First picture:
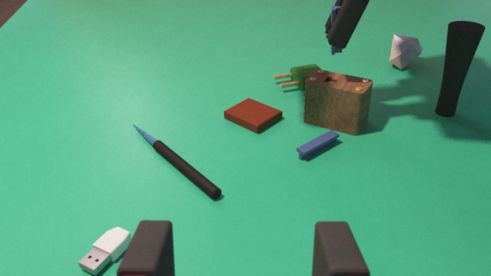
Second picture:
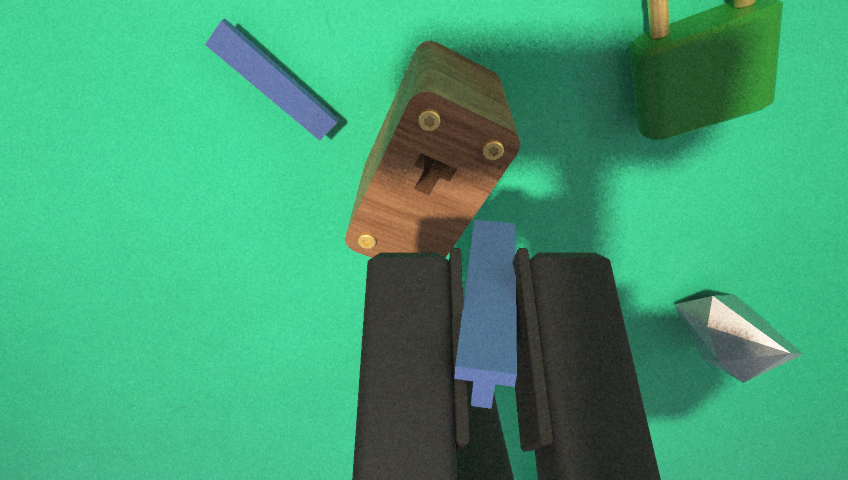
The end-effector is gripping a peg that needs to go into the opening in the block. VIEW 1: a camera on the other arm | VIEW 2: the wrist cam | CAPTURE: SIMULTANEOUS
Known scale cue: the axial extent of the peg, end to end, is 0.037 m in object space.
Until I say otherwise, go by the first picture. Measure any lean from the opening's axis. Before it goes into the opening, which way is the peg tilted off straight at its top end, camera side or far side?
Camera side
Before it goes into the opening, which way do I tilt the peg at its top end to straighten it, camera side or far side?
Far side
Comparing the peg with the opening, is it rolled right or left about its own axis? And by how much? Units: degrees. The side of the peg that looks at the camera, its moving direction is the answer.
Right, 26°
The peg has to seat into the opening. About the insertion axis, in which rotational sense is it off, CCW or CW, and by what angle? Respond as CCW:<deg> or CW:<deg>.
CCW:26
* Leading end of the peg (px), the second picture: (492, 238)
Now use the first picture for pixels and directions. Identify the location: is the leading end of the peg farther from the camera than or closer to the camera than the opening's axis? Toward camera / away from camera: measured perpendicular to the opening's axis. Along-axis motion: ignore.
Farther
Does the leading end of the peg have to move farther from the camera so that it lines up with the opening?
No
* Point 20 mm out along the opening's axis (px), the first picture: (333, 56)
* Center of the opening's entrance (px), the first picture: (331, 80)
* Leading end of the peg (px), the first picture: (336, 51)
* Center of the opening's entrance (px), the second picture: (430, 177)
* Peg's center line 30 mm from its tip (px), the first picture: (337, 16)
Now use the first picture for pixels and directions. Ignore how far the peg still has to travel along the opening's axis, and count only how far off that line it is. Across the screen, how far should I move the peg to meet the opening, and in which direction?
2.1 mm to the left
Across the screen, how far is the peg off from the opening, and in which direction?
2.1 mm to the right
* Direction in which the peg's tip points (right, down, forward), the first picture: [0.11, 0.75, 0.65]
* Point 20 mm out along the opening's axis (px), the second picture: (428, 229)
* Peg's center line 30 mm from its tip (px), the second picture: (485, 350)
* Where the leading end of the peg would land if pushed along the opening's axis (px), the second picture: (485, 190)
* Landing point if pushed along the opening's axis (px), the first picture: (334, 73)
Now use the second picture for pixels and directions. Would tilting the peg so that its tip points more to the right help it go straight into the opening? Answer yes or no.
no
